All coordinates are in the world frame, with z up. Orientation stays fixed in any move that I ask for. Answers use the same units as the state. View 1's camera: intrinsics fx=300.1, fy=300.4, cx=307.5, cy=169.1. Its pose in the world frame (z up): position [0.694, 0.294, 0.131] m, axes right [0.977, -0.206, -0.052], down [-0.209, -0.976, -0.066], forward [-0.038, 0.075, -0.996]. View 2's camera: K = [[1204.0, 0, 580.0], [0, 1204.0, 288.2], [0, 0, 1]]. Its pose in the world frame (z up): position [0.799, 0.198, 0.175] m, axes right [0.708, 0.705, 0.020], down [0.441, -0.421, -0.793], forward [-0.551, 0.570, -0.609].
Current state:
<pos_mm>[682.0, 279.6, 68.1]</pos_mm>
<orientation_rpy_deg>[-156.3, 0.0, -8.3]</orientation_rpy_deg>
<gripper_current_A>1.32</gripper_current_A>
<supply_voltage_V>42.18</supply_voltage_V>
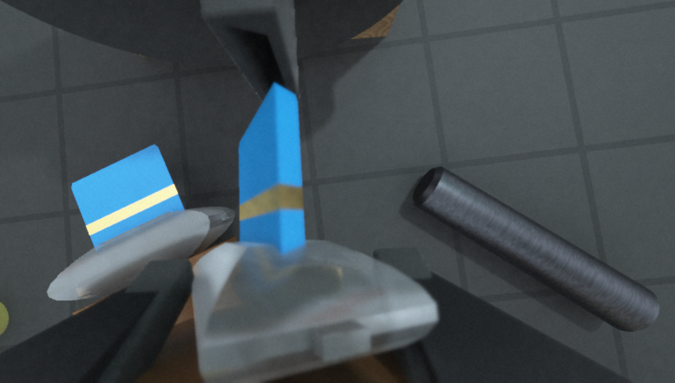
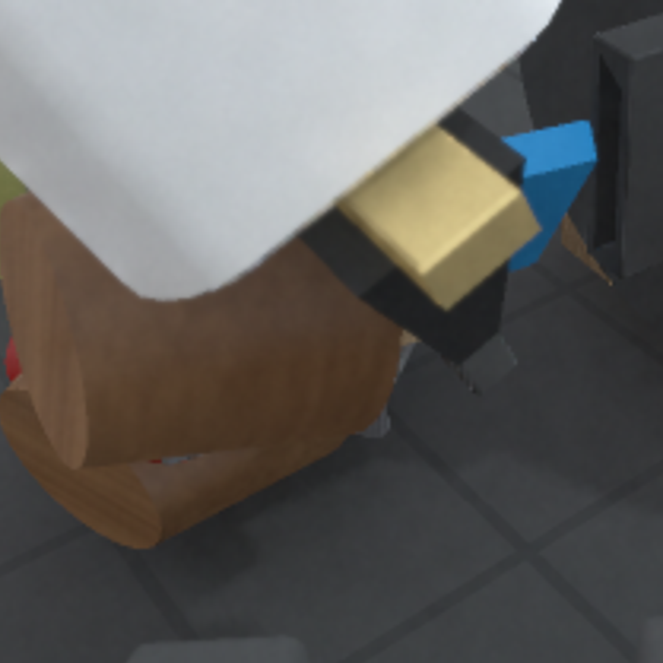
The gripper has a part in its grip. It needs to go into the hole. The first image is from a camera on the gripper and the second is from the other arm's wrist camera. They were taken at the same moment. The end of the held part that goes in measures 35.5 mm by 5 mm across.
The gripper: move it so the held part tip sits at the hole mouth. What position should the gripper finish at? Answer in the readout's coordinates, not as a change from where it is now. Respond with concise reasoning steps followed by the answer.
Now at [682.0, 279.6, 68.1]
Move by [3.3, 7.6, 5.4]
x: 682.0 + 3.3 = 685.3
y: 279.6 + 7.6 = 287.2
z: 68.1 + 5.4 = 73.5
Final answer: [685.3, 287.2, 73.5]
